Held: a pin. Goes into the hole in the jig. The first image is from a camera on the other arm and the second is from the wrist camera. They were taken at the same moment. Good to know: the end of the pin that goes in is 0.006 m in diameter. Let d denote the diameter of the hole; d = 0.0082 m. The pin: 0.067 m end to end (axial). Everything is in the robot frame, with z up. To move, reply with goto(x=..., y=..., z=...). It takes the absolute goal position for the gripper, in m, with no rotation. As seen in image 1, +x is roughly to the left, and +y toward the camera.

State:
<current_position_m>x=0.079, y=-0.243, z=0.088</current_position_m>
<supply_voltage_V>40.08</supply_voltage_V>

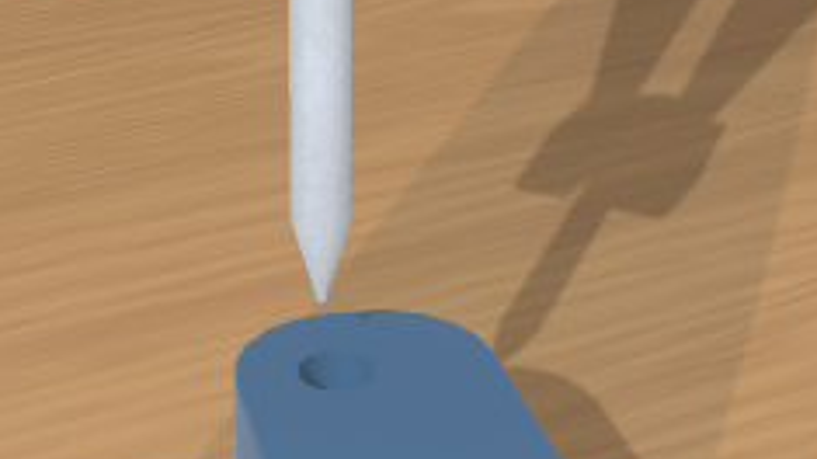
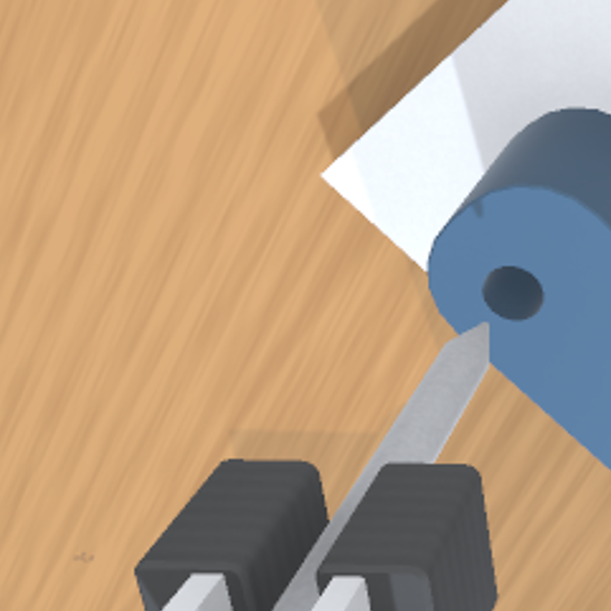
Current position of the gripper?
x=0.079, y=-0.243, z=0.088
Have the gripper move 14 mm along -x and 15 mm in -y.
goto(x=0.065, y=-0.258, z=0.088)
